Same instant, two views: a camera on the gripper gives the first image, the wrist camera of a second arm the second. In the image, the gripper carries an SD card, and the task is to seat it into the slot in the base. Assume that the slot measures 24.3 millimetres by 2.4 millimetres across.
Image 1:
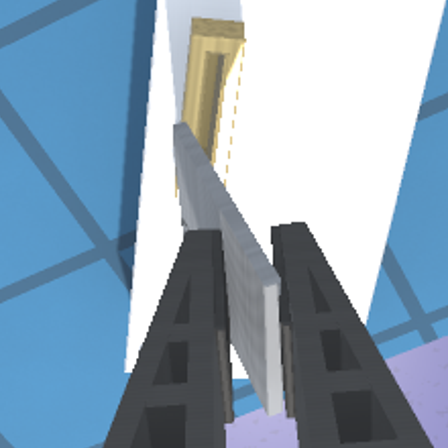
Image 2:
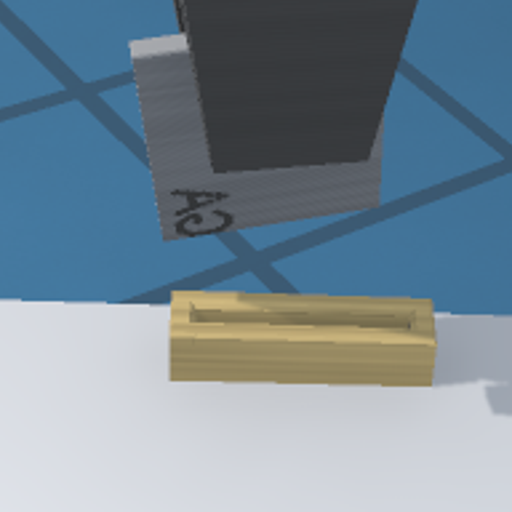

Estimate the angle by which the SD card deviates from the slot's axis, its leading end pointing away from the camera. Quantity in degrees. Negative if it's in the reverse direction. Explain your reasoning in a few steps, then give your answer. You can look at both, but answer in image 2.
If it were straight, the SD card would be seen about 53° from end-on
It's seen about 32° from end-on
Its back end leans 53 - 32 = 21° toward the camera, so its leading end points away from the camera
Final answer: 21
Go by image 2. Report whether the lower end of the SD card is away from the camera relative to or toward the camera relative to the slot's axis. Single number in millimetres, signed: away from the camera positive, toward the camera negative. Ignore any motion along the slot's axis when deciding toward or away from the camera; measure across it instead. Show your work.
Image 2: leading end at (270, 217), slot at (304, 315)
Image 1: leading end at (184, 187), slot at (208, 125)
Let g be the gap along the axis, d the offset away from image 2's camera, and s the offset to the right in image 2
s ≈ -4.2 mm
In image 2 it looks 10.5 mm out along the axis: 0.76 g + 0.65 d + 0.01 s = 10.5
In image 1 it looks -3.7 mm across the axis (right is positive): -0.99 d + 0.16 s = -3.7
Solving: g = 11.3 mm, d = 3.1 mm
Final answer: 3.1
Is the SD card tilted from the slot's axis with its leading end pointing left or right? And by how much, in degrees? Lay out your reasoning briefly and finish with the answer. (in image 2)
Leading end at (270, 217)
10 mm back along its center line: (267, 165)
If it were straight, that would be at (273, 141)
The difference has a component of 4.2 px left
At about 9.56 px/mm, that's 4.2 / 9.56 = 0.4 mm
Its back end leans asin(0.4 / 10) = 2° that way, so its leading end points right
Final answer: right, 2°
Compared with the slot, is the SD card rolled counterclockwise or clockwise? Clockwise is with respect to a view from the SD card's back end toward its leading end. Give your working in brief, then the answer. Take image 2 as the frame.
Across its leading end, its midline runs from (161, 234) to (377, 200)
Matched to the slot, that would run from (160, 217) to (379, 217)
So it's rolled about 11° counterclockwise
Final answer: counterclockwise
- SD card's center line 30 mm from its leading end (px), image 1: (268, 341)
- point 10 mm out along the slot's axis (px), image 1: (209, 161)
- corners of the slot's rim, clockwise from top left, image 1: (209, 55), (225, 56), (207, 190), (192, 189)
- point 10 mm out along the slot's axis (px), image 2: (307, 245)
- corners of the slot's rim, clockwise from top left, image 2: (196, 304), (409, 311), (410, 325), (195, 318)
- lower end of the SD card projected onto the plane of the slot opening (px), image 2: (268, 295)
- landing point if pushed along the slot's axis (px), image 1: (185, 146)
